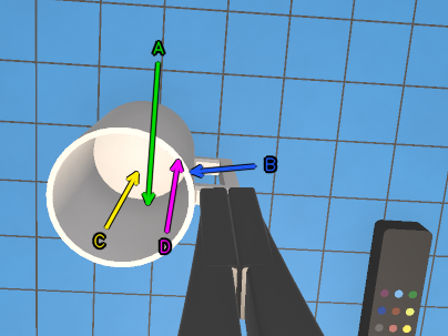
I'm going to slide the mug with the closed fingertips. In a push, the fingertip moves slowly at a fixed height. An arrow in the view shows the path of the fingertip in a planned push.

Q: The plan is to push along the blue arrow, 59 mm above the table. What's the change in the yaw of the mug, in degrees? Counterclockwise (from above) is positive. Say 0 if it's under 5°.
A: 0
